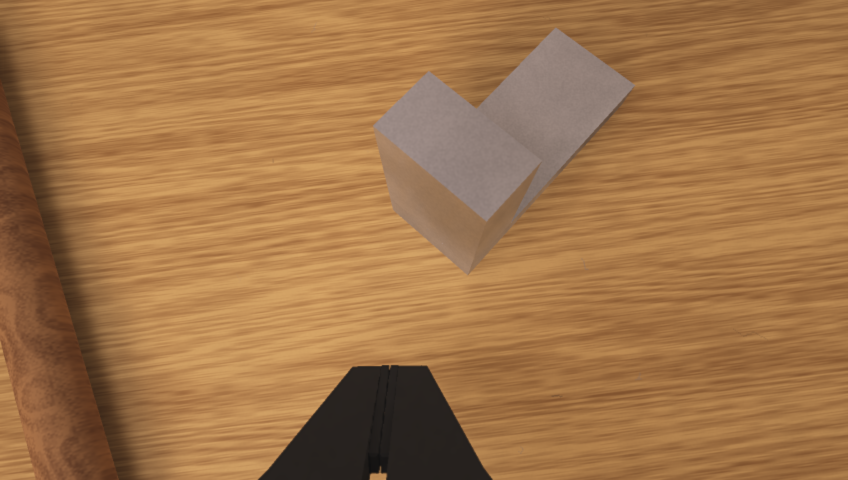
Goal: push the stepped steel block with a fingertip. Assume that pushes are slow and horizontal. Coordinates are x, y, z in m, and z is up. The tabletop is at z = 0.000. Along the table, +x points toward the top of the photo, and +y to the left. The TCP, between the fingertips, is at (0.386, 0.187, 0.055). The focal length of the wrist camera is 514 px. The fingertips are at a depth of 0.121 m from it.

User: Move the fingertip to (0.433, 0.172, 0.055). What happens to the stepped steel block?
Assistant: It slides along with almost no turn.

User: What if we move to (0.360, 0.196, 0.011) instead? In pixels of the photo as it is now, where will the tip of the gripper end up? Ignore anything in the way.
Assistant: (372, 461)

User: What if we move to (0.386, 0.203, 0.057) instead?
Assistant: (320, 372)

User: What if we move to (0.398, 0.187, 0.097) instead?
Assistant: (370, 292)
